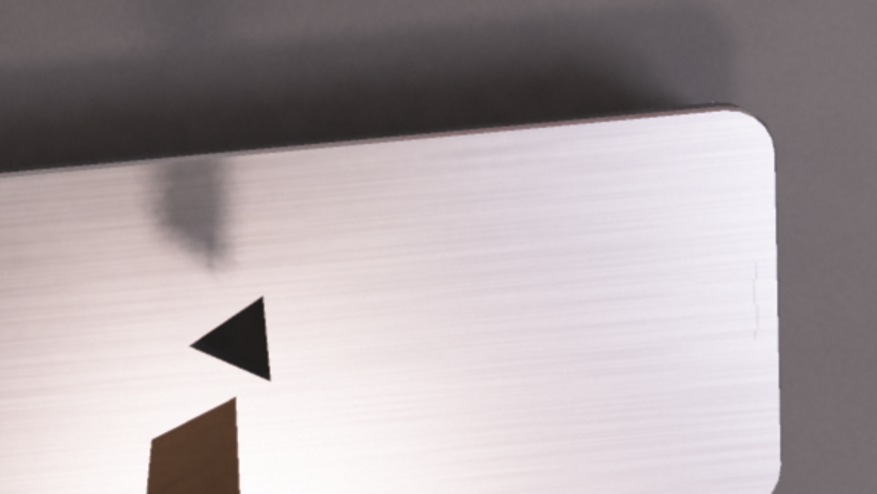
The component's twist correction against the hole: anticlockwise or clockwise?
The twist correction is anticlockwise.

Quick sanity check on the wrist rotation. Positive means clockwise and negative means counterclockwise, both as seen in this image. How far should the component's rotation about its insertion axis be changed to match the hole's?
-7.0°

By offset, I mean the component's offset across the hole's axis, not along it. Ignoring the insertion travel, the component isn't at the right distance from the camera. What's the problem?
It's too far from the camera.

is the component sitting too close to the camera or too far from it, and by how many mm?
too far from the camera, 1.4 mm

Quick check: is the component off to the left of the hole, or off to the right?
It's off to the left.
